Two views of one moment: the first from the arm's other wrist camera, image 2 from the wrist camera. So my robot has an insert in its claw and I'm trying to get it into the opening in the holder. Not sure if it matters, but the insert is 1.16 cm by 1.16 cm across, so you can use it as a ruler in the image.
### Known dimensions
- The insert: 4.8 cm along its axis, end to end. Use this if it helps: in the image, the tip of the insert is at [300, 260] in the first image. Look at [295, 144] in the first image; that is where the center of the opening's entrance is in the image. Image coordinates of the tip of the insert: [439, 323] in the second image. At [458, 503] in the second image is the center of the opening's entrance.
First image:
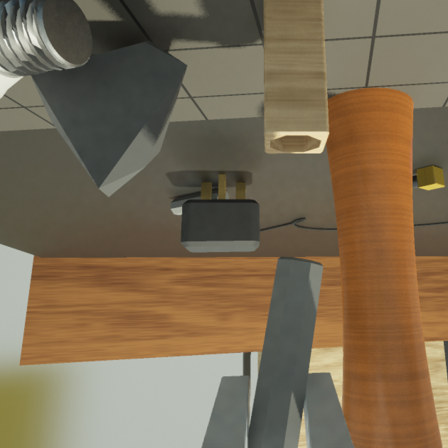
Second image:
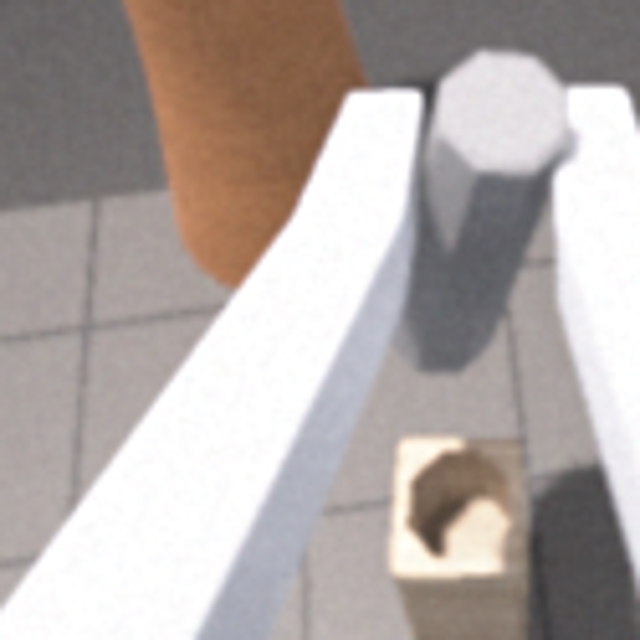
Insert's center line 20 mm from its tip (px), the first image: [287, 341]

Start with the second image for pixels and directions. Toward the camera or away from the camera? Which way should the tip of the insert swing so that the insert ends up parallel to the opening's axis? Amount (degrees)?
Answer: Toward, 3°

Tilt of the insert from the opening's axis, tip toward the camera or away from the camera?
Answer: Away

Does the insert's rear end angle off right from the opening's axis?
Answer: Yes

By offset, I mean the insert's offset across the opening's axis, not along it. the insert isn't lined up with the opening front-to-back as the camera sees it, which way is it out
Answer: back, away from the camera

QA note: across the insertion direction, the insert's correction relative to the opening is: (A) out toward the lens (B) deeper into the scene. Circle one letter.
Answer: A
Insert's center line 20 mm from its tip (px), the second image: [463, 246]
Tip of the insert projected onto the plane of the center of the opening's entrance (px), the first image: [297, 157]
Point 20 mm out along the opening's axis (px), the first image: [297, 222]
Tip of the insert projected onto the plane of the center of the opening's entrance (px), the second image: [452, 415]
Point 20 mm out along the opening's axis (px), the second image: [449, 446]
